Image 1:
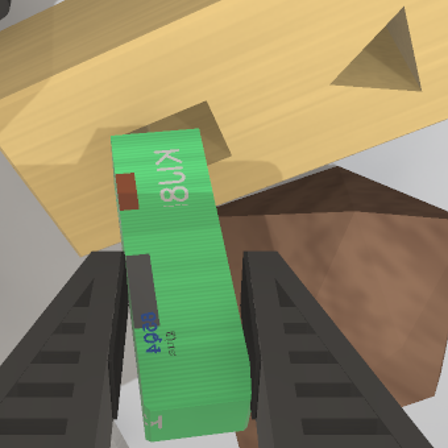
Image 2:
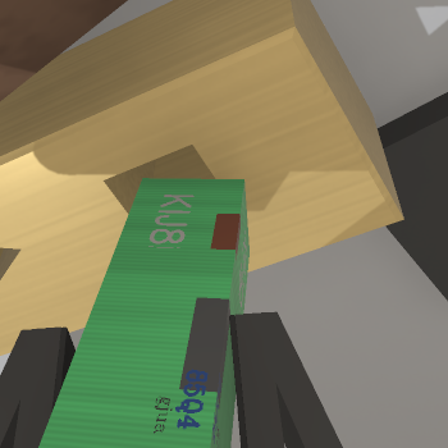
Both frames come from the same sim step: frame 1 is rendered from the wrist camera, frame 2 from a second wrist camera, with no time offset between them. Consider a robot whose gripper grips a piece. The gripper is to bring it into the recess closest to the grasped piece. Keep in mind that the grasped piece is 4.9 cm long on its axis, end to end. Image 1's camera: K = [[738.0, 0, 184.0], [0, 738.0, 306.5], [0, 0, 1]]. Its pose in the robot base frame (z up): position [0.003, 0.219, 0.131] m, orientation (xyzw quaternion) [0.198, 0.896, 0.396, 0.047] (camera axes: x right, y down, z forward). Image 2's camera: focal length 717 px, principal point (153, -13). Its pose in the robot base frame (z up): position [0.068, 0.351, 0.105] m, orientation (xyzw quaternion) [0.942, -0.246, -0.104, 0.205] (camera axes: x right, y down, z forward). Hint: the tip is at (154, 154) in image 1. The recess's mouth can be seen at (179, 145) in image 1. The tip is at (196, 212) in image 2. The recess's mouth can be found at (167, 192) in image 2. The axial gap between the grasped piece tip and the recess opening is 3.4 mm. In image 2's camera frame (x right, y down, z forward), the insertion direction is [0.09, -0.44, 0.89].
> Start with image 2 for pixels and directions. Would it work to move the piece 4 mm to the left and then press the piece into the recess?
Not yet. Swing the piece's tail end 6° to the right and 10° further from the camera, pivoting on its tip. Turn it 23° anticlockwise, as seen from its tail end. Then make that move, and push it straight in.
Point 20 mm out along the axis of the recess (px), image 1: (187, 220)
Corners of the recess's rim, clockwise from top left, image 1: (124, 134), (206, 100), (232, 155), (154, 186)
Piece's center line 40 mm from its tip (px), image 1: (189, 361)
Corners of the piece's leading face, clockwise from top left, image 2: (149, 180), (239, 181), (244, 244), (155, 241)
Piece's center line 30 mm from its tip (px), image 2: (159, 376)
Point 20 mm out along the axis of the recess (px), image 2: (155, 305)
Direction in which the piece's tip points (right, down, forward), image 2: [0.19, -0.27, 0.94]
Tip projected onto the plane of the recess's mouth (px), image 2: (197, 195)
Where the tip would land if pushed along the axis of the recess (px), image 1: (153, 142)
